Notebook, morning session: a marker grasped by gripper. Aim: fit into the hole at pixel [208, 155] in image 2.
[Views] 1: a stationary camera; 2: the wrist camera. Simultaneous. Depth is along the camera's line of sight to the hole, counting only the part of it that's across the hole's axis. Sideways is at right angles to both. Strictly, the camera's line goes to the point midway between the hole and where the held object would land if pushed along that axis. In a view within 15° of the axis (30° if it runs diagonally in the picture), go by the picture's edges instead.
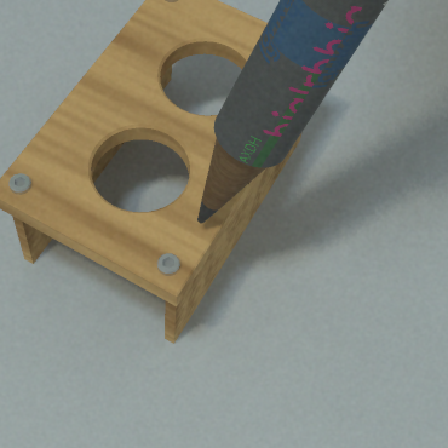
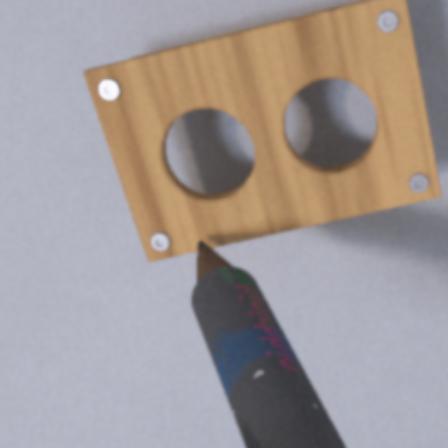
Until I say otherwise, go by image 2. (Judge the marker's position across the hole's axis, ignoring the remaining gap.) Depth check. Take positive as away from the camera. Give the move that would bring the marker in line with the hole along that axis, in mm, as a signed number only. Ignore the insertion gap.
-21
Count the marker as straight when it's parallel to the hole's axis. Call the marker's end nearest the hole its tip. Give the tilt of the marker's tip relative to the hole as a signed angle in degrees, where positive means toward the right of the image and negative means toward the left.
-20°
